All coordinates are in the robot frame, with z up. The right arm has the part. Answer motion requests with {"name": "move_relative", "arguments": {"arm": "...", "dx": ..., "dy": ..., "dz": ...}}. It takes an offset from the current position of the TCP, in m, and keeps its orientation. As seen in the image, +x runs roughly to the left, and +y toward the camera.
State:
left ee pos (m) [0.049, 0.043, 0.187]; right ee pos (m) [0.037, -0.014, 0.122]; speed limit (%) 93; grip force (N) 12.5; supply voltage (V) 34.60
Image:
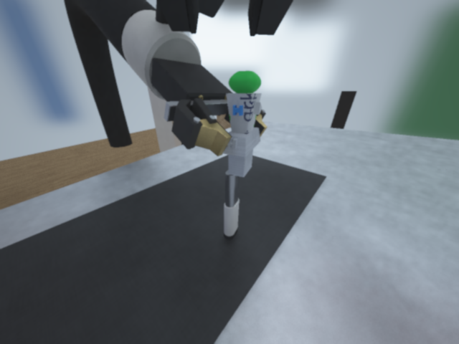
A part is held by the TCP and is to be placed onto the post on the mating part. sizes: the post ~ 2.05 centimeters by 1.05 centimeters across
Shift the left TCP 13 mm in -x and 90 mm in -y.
{"name": "move_relative", "arguments": {"arm": "left", "dx": -0.013, "dy": -0.090, "dz": 0.000}}
